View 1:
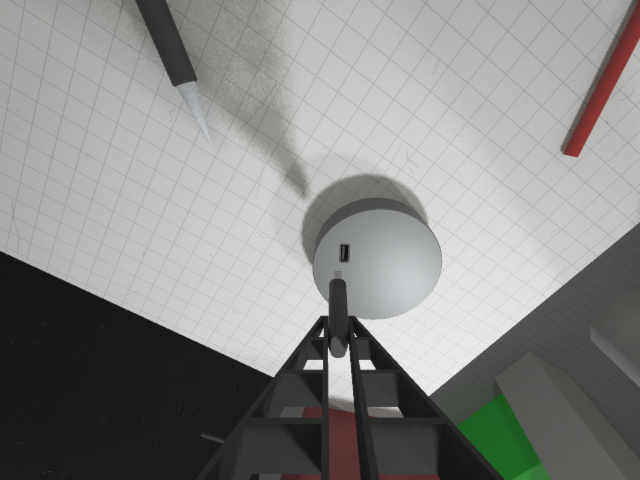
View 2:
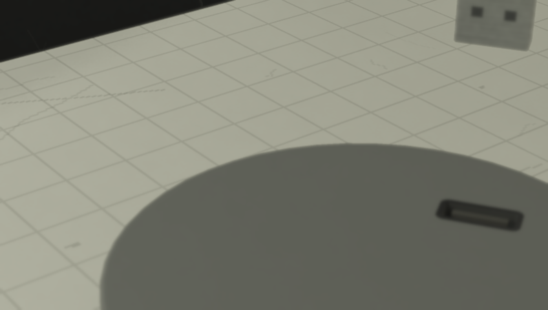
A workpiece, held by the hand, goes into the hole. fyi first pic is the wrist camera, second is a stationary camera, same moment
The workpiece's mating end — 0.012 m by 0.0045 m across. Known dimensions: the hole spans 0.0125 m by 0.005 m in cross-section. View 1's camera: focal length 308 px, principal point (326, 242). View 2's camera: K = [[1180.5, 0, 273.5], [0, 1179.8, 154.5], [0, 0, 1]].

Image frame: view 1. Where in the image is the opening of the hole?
(344, 253)
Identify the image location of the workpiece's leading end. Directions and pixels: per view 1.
(337, 279)
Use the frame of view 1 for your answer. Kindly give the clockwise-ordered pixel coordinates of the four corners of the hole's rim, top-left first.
(341, 244), (348, 244), (348, 261), (340, 261)
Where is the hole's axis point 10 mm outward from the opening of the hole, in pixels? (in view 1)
(345, 260)
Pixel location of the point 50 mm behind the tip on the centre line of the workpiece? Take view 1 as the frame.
(338, 343)
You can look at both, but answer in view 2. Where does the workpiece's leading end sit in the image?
(492, 41)
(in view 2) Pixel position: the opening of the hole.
(479, 215)
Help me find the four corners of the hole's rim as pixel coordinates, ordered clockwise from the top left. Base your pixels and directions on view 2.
(446, 201), (518, 214), (514, 228), (440, 215)
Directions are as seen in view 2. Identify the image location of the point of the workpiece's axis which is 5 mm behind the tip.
(495, 13)
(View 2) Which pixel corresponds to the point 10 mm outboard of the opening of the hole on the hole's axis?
(485, 163)
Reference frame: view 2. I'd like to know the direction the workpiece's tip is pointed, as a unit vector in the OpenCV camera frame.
[-0.01, 0.88, 0.47]
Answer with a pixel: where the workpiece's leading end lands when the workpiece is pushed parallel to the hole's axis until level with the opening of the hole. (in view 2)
(476, 199)
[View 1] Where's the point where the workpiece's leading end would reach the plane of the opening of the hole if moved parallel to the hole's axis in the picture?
(336, 255)
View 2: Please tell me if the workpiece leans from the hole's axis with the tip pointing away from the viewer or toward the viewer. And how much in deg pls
0.0°
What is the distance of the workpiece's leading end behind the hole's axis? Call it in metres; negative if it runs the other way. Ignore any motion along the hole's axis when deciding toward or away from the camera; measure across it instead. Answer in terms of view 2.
0.0052
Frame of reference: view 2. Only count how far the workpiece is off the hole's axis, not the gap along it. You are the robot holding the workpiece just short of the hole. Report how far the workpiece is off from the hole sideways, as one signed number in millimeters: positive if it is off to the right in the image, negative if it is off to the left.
-0.8 mm
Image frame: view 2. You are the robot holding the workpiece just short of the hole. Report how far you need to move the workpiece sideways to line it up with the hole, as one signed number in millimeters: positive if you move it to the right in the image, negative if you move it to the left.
+0.8 mm
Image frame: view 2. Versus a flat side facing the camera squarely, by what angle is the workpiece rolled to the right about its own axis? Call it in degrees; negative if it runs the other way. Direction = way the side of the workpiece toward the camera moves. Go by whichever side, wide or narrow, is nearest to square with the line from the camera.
-7.3
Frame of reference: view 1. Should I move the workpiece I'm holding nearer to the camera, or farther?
I should move it nearer.
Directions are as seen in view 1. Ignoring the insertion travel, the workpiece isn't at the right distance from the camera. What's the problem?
It's too far from the camera.
